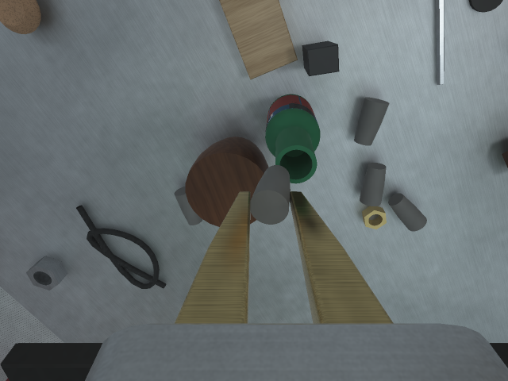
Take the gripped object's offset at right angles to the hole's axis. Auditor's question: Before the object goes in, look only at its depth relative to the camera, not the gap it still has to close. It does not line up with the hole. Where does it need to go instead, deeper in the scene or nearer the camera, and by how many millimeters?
Nearer the camera, 6.2 mm
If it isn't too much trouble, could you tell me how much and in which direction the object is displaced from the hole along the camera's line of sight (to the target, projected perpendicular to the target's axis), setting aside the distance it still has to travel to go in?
6.2 mm away from the camera
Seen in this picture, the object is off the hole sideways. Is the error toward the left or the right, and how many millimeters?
Toward the left, 11.1 mm
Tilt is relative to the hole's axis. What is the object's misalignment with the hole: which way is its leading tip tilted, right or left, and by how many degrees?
Right, 6 degrees
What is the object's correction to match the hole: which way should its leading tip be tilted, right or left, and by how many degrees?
Left, 6 degrees
